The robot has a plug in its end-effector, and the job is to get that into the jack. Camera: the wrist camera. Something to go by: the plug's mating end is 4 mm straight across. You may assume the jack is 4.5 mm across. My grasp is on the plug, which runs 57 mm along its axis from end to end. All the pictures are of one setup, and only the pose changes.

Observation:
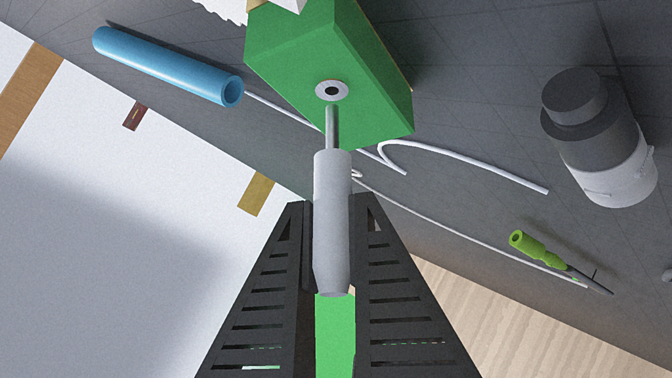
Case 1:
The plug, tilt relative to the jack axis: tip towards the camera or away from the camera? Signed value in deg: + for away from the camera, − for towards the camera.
0

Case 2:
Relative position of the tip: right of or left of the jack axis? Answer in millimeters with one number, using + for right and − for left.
0
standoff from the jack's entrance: 6 mm

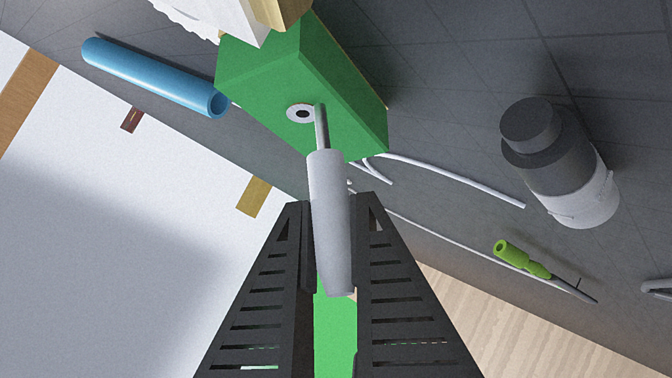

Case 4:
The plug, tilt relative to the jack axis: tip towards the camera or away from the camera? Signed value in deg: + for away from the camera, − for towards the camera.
-2

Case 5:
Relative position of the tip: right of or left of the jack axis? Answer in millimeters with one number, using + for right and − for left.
5
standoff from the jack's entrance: 1 mm

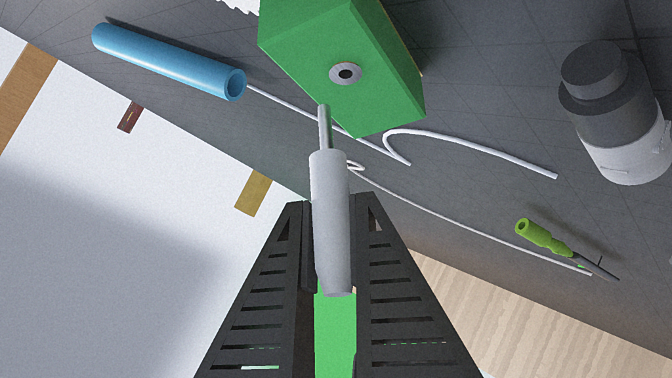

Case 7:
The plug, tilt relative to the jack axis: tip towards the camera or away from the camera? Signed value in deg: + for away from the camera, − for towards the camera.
0

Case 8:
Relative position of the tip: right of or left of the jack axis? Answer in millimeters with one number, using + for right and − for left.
-7
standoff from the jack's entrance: 10 mm

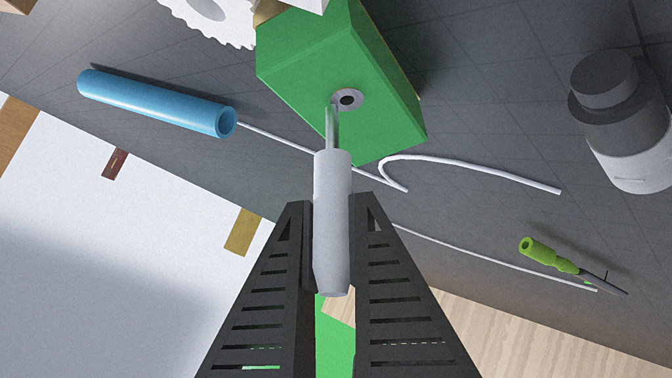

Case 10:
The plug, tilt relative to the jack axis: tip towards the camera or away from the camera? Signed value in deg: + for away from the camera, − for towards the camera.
-4

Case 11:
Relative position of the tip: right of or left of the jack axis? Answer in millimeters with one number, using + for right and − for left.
-5
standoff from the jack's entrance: 0 mm

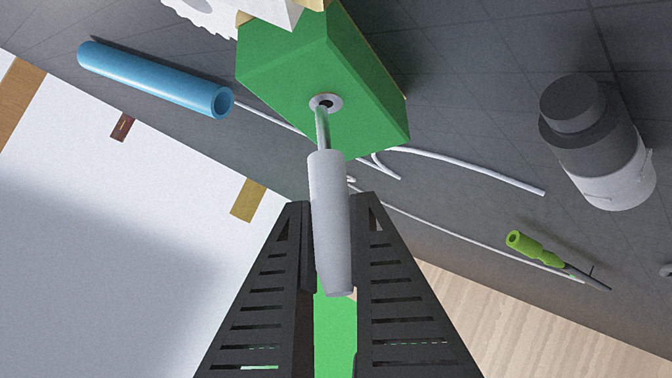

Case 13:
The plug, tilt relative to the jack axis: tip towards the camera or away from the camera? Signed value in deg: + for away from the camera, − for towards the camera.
0

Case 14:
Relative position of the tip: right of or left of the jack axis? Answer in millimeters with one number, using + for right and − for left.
-2
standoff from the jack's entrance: 1 mm
